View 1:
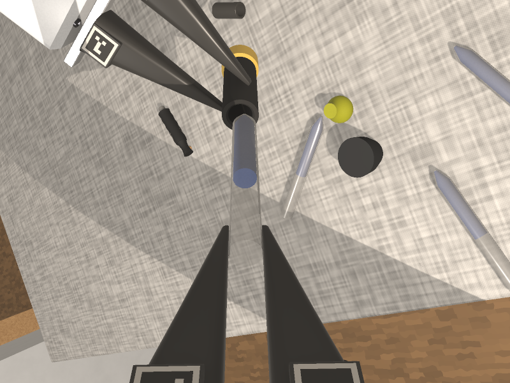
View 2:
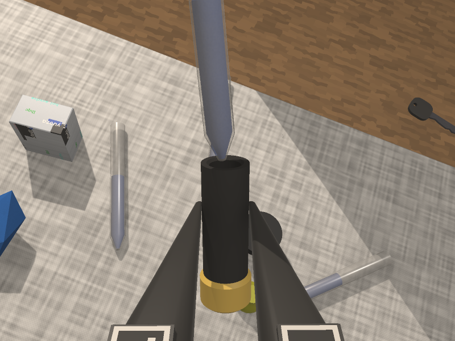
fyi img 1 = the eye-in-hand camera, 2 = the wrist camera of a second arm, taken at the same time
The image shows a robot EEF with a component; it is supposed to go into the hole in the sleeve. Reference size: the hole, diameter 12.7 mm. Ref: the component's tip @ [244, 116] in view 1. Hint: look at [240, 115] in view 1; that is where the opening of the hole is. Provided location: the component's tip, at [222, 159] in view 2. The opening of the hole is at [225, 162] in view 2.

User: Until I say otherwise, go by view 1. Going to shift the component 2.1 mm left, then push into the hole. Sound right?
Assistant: Not yet. Tilt the component's back end 6 degrees to the far side, pivoting on its tip. Then make that move, and push it straight in.
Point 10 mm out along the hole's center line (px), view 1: [240, 126]
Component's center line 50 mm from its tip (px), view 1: [244, 166]
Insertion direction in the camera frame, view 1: [-0.03, -0.65, 0.76]
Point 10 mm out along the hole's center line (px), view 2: [225, 137]
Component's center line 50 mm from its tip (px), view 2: [208, 28]
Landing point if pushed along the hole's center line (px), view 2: [222, 161]
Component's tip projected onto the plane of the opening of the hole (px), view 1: [244, 115]
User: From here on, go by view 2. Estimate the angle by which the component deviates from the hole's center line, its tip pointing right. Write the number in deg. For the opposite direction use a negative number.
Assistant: 5
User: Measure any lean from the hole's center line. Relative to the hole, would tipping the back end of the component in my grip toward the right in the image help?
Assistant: Yes
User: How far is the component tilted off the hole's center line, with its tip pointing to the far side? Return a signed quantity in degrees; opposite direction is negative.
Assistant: 4
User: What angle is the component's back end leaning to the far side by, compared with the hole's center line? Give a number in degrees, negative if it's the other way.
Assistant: -4
